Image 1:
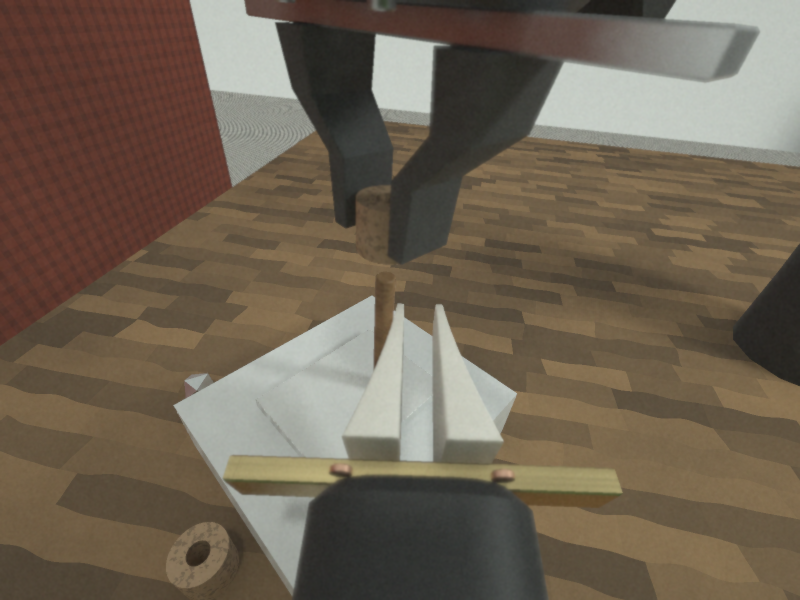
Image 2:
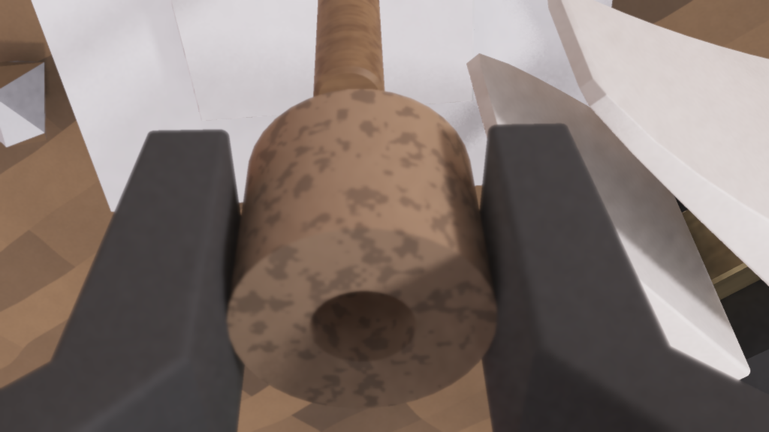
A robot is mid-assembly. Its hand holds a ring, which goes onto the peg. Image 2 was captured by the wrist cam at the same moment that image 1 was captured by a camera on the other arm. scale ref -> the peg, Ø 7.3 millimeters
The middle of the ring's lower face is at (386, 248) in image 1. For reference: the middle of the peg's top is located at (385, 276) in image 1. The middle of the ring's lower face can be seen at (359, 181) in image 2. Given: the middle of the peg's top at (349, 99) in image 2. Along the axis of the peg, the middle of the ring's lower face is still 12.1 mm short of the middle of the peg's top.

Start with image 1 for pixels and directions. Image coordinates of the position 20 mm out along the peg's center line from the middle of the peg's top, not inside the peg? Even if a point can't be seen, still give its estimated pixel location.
(387, 225)
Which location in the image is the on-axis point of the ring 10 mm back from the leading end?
(388, 221)
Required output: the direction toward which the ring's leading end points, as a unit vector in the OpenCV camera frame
[-0.07, 0.79, 0.61]
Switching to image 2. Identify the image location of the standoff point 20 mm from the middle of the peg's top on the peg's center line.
(350, 234)
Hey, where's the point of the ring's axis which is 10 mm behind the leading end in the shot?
(361, 257)
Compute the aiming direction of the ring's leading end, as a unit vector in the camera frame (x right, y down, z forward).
[-0.04, -0.66, 0.75]
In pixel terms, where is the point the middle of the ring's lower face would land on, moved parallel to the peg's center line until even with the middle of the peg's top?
(358, 105)
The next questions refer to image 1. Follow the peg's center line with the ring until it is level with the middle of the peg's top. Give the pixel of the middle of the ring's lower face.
(385, 278)
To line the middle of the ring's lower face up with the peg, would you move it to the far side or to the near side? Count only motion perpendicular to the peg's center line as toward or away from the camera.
far side
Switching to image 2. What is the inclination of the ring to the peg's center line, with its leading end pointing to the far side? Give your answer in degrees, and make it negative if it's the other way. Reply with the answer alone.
1
